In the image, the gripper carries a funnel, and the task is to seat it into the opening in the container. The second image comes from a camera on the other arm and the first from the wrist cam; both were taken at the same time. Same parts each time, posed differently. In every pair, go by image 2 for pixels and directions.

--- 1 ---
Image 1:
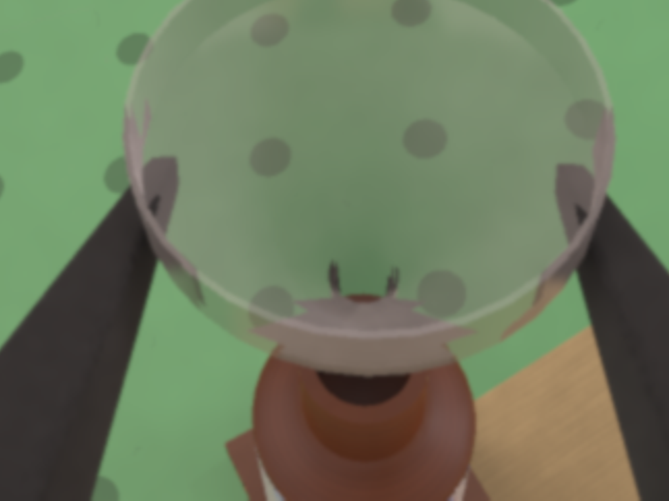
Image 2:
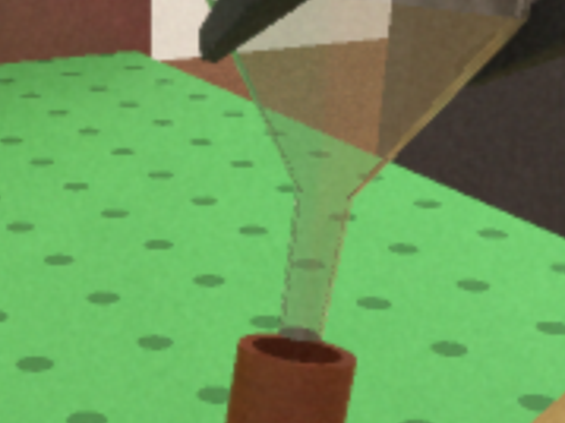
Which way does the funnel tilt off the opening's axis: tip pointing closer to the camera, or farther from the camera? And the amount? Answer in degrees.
0°

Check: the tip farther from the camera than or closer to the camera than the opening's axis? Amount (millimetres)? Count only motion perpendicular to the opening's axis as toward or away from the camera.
0 mm
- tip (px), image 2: (299, 335)
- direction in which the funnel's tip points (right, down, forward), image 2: [-0.11, 0.95, 0.30]

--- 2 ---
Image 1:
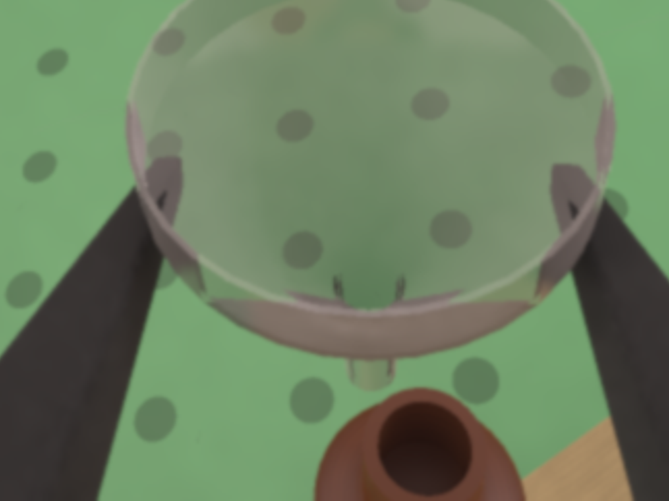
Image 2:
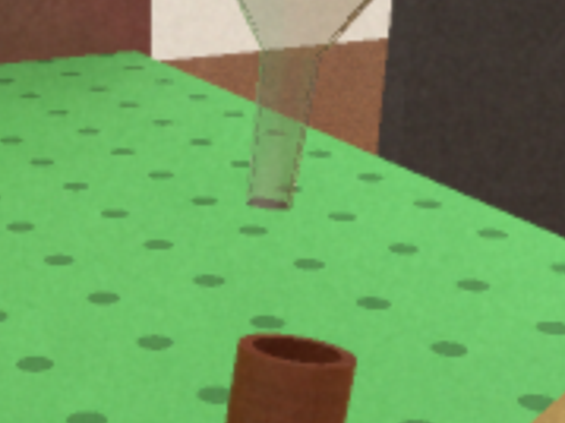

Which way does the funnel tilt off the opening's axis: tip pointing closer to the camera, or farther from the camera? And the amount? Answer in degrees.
farther, 1°

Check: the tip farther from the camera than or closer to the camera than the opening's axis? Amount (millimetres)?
closer, 3 mm
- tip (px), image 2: (268, 205)
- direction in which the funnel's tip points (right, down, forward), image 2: [-0.10, 0.95, 0.31]

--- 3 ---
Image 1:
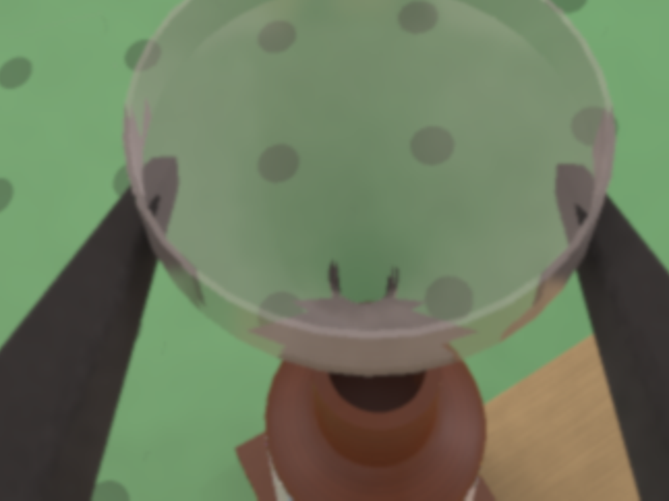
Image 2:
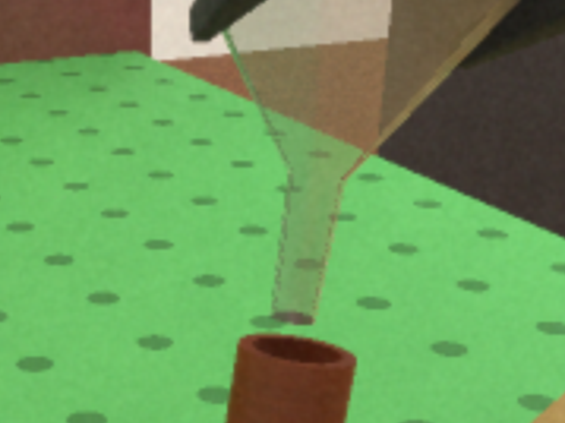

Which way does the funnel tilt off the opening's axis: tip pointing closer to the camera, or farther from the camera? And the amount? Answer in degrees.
0°

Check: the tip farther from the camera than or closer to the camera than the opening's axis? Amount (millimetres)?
closer, 1 mm
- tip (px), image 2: (292, 319)
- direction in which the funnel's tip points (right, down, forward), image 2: [-0.11, 0.95, 0.30]
